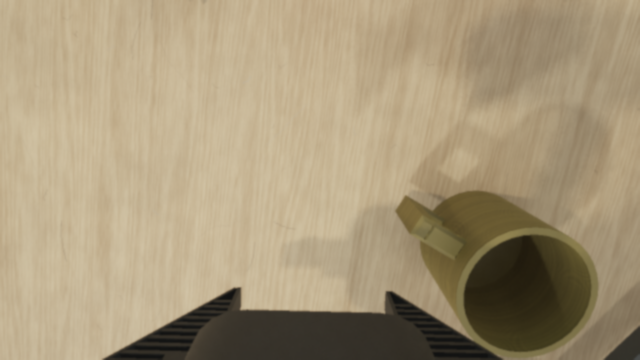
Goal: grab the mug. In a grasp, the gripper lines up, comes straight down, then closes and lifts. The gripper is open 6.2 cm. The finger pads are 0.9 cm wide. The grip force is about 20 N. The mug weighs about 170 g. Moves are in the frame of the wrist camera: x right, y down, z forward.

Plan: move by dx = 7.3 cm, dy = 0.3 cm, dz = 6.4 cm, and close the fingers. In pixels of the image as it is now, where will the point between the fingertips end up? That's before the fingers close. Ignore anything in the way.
(439, 272)

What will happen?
It's held firmly, and lifts cleanly.
